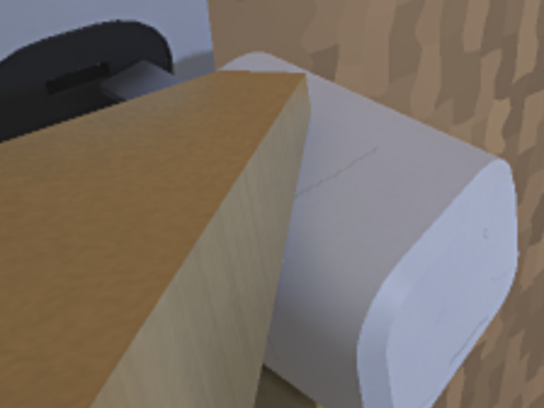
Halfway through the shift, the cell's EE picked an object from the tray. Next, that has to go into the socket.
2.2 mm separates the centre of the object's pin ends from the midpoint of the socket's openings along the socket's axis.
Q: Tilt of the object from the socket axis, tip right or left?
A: left
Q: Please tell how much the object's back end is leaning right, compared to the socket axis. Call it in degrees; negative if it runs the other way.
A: +17
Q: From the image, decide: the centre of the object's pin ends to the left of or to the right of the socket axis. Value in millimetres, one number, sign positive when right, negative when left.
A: +5.0
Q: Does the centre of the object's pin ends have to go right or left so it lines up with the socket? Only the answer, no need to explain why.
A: left
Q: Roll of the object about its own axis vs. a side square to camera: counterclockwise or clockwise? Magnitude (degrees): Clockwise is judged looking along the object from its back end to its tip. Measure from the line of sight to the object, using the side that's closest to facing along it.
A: 29° clockwise
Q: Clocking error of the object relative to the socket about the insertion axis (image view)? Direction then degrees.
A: CCW 3 deg
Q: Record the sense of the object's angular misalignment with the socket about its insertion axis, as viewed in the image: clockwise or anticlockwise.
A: anticlockwise
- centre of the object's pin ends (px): [130, 109]
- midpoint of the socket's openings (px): [86, 115]
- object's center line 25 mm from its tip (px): [239, 171]
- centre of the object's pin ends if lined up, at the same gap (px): [89, 123]
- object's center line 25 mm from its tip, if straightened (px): [180, 210]
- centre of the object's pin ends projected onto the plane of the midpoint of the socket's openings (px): [127, 101]
